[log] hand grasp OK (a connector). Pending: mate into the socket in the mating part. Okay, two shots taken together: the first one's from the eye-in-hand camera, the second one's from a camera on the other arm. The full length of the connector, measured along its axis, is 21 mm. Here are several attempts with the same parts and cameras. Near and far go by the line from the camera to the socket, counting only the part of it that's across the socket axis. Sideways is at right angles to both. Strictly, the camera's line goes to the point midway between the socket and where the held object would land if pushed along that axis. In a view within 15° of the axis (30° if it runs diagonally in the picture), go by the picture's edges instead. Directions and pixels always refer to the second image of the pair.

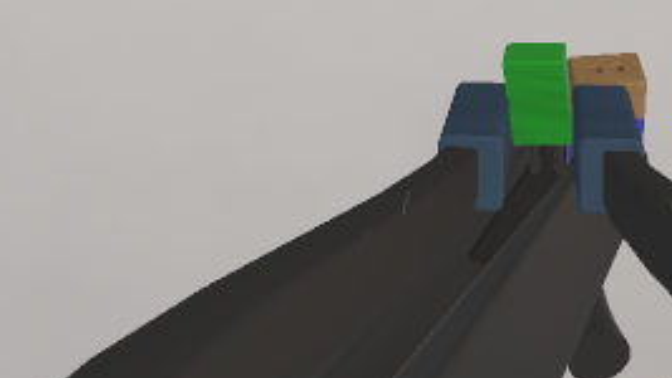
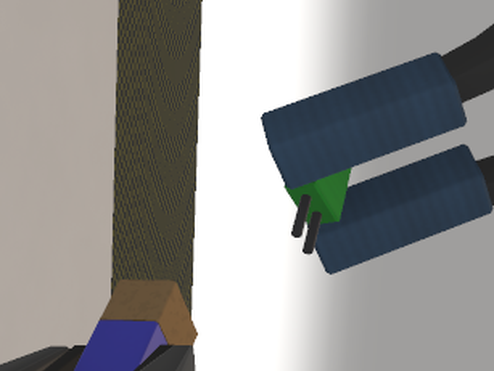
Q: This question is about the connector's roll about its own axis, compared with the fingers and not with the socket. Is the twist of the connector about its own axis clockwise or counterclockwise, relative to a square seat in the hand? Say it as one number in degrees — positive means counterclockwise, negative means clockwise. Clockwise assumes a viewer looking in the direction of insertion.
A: -4
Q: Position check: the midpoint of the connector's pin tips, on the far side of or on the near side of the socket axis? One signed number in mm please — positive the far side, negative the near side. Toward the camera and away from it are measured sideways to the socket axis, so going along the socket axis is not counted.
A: -21.5
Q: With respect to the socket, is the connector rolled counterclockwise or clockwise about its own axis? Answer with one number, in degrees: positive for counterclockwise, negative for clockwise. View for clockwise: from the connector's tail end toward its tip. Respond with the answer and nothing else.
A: -11
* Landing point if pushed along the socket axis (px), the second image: (300, 246)

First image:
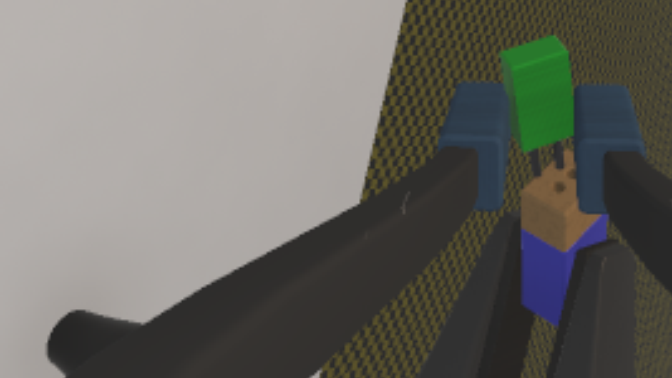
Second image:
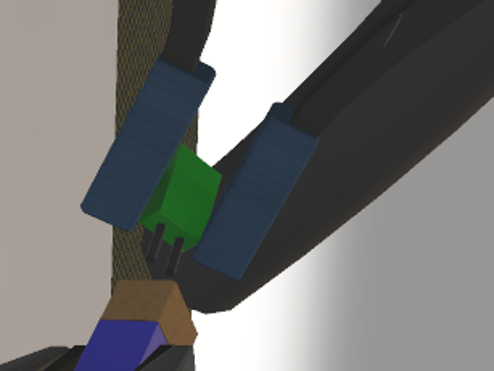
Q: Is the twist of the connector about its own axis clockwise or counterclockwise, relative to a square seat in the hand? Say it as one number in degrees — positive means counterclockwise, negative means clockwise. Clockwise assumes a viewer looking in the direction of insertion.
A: 23
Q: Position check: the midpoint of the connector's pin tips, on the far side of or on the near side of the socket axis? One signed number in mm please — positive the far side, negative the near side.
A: -2.8
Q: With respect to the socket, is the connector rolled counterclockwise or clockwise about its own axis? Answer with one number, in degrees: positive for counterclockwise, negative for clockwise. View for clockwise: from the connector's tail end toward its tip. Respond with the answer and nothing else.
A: -31
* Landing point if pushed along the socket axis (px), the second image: (149, 288)

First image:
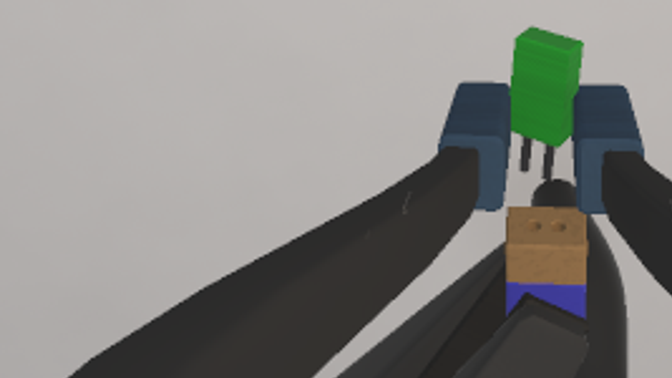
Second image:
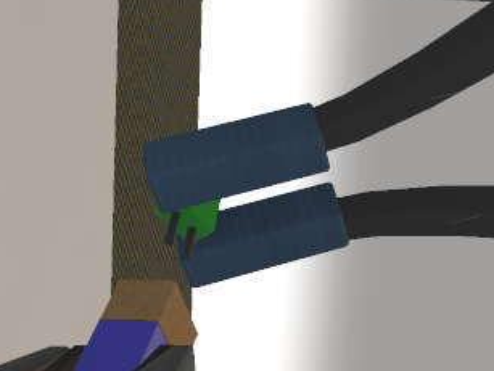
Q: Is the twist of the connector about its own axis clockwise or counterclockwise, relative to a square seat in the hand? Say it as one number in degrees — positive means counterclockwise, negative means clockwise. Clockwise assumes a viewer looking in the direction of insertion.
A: -26
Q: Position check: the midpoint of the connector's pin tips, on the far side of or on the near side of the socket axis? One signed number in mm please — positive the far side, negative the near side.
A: -1.1
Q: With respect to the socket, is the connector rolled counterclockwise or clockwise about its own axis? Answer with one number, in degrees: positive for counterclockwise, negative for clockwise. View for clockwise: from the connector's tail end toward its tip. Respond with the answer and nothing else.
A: -26
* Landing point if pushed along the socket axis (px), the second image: (154, 298)

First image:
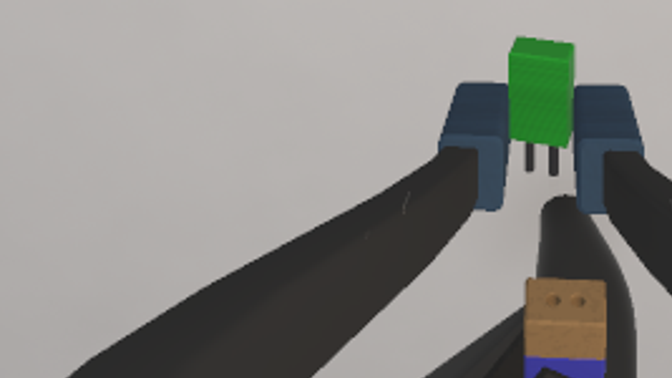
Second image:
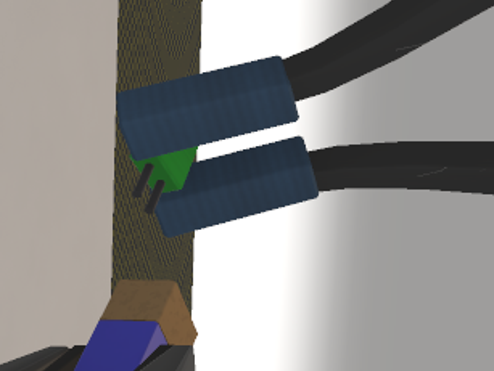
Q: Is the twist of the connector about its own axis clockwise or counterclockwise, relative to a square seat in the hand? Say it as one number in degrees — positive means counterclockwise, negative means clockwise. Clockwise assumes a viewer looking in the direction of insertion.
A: -12
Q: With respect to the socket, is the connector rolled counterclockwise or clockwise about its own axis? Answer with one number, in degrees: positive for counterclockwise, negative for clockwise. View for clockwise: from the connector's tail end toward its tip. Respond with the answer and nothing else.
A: -12
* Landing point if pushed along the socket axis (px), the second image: (98, 288)

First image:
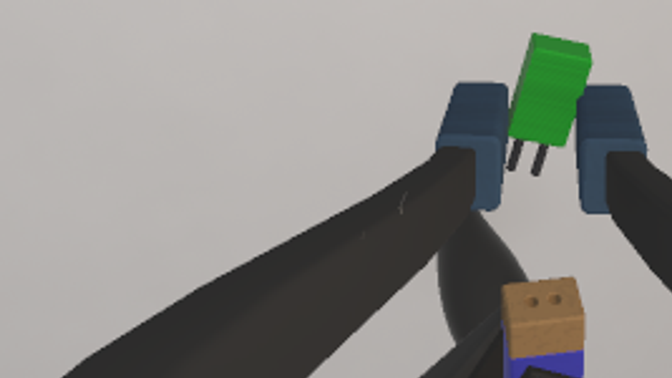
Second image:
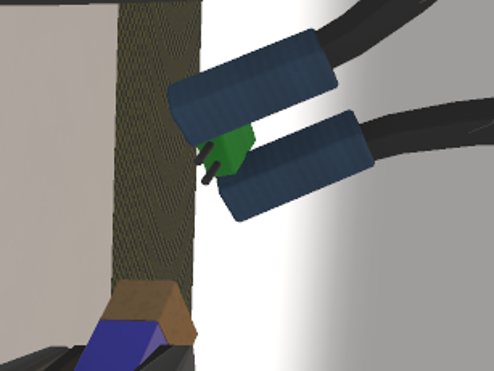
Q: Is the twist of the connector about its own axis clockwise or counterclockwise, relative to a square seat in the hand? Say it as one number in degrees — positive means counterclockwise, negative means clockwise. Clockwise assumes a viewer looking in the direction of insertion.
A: 4
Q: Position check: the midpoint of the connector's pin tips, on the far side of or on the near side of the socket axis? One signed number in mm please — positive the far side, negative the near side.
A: -1.5
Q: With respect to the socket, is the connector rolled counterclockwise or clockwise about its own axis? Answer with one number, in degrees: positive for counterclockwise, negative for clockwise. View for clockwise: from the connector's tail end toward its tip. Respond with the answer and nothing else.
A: -8
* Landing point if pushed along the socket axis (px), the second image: (144, 293)

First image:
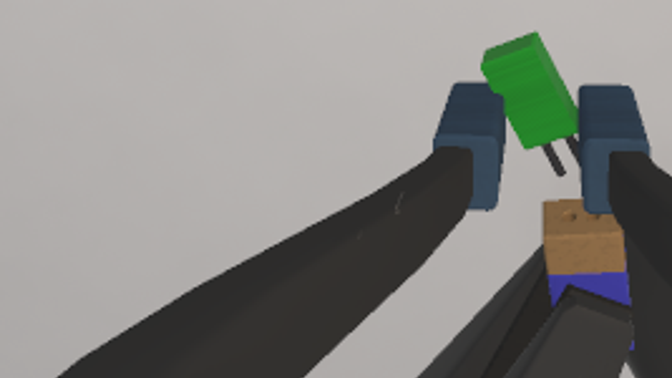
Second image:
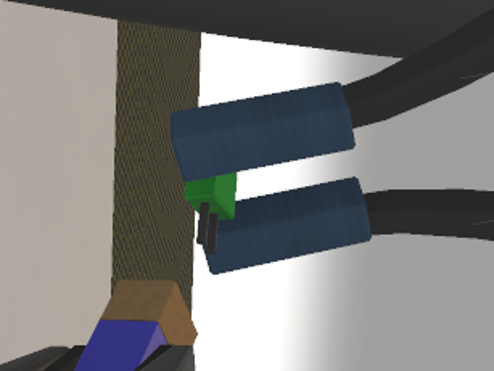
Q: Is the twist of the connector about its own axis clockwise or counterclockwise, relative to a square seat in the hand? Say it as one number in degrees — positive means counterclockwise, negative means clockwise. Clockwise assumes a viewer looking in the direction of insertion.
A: -5
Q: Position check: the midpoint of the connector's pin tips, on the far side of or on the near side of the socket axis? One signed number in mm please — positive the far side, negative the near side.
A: -1.6
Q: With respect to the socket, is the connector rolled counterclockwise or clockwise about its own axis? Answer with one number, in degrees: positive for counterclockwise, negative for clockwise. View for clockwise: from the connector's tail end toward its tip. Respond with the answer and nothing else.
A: -3
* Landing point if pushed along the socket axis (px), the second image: (180, 306)
